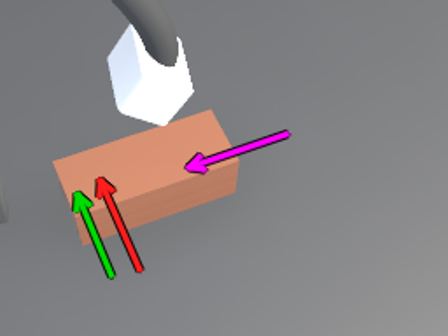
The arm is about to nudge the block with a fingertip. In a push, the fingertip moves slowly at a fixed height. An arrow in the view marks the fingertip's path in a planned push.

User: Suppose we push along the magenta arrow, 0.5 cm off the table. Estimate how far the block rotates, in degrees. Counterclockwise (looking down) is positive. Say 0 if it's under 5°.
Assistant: 0
